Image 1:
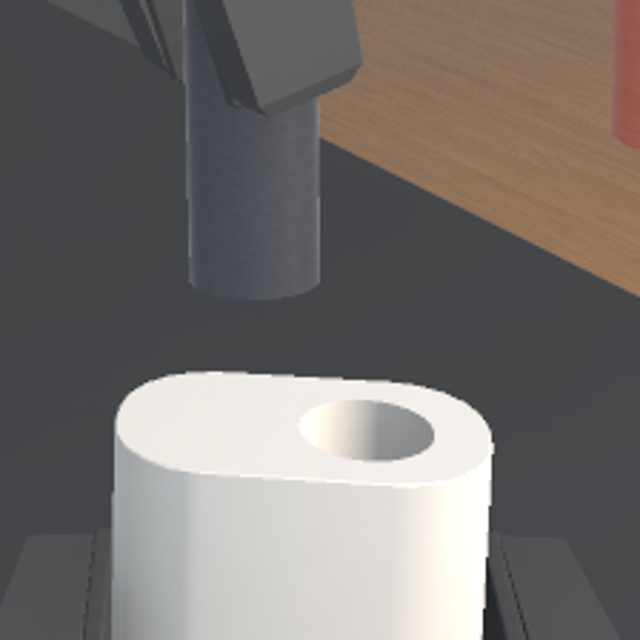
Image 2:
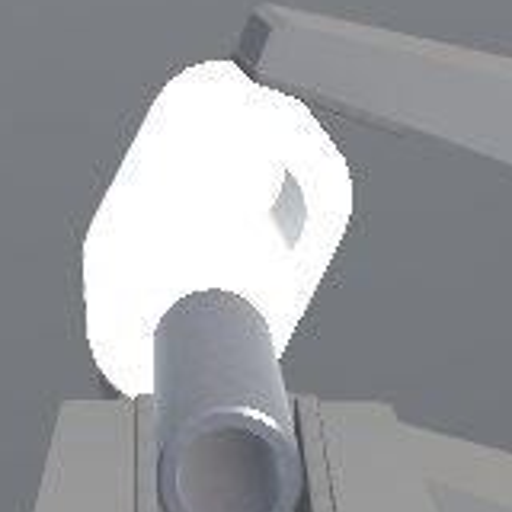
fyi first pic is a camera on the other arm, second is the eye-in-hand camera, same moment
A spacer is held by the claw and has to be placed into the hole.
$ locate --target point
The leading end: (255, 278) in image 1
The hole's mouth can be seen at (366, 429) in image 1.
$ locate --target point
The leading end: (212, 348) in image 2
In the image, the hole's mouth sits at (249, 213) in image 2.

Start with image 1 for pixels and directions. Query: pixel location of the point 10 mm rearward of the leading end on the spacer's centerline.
(252, 162)
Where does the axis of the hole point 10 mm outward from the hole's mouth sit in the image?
(371, 316)
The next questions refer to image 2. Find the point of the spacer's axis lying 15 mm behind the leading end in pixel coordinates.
(222, 421)
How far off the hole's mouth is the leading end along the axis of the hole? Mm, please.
13 mm
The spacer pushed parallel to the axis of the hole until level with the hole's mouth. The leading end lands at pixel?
(199, 300)
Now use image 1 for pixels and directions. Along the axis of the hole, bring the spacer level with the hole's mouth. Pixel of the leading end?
(250, 419)
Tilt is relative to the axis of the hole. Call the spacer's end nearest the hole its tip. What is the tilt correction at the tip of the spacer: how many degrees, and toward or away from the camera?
2° away from the camera
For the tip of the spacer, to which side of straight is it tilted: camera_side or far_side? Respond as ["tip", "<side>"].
["tip", "camera_side"]
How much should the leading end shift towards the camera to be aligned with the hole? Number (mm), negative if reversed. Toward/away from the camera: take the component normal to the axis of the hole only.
0
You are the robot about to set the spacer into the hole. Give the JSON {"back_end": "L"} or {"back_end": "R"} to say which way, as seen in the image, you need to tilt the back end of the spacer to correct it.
{"back_end": "R"}
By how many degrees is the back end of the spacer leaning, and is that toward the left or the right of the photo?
3°, toward the left.
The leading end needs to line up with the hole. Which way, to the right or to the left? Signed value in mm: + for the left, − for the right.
-10
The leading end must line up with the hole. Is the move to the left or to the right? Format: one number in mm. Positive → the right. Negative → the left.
10
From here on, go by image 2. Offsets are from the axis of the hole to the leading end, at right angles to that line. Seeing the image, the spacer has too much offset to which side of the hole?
The left
